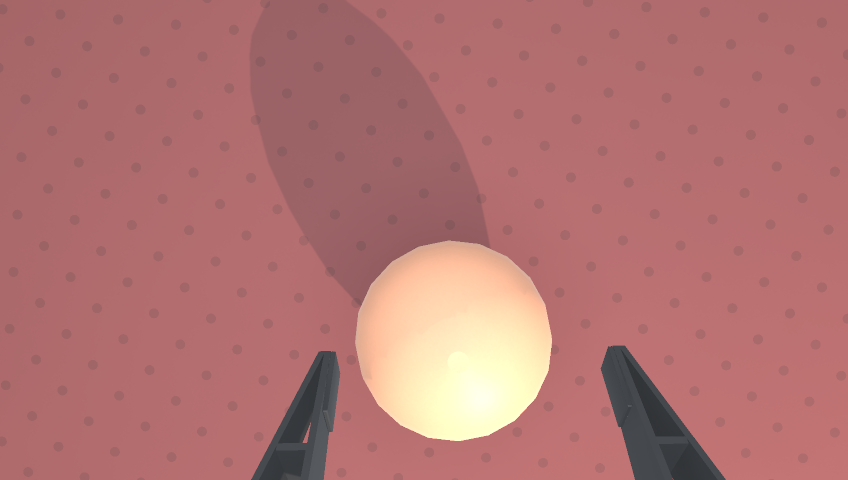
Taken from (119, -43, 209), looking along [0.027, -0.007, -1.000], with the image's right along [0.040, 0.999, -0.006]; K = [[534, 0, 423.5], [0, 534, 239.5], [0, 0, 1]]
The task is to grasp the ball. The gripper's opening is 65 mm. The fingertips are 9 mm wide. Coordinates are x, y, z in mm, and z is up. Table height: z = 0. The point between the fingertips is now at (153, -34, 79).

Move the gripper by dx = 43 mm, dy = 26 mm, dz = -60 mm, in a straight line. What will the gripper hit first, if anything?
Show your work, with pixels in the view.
Path of the gripper's tip: (470, 359) to (534, 432)
Height above the table: 79 mm to 19 mm
After 32 mm, a finger hits the ball at (391, 407).
Answer: The ball

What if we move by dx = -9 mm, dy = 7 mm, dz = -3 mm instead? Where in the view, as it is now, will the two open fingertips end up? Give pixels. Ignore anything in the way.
(367, 323) and (627, 319)

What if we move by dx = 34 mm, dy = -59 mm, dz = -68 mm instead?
(214, 412) and (387, 408)

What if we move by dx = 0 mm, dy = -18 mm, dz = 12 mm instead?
(250, 378) and (542, 373)

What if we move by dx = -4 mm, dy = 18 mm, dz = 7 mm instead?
(411, 349) and (693, 344)

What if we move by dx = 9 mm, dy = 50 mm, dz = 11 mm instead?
(552, 405) and (843, 399)

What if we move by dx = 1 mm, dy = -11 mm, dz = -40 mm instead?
(324, 335) and (527, 331)

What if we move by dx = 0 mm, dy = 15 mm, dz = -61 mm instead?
(409, 316) and (590, 313)
